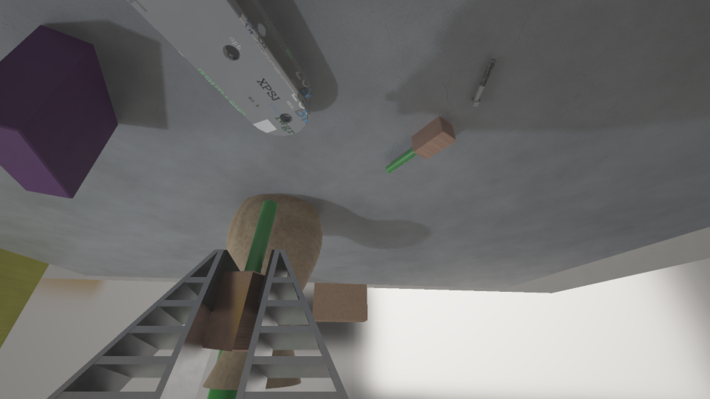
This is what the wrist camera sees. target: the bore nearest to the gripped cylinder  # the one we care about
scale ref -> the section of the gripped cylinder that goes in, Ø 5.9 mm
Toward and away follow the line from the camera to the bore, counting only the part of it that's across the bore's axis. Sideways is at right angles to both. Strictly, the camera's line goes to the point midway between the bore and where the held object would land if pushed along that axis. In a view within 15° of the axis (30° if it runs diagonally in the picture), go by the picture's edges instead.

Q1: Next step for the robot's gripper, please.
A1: Swing the gripped cylinder's rear end 4° right, pivoting on its tip. Then slide it straight in.
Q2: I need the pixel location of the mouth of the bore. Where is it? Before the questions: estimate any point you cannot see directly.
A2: (286, 118)
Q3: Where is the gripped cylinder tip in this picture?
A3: (271, 201)
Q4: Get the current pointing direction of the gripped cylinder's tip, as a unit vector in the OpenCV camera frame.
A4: [0.07, -0.87, 0.49]
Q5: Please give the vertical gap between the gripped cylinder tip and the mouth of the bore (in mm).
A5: 48.7
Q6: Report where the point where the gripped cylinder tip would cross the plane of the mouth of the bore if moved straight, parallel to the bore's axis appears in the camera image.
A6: (286, 118)
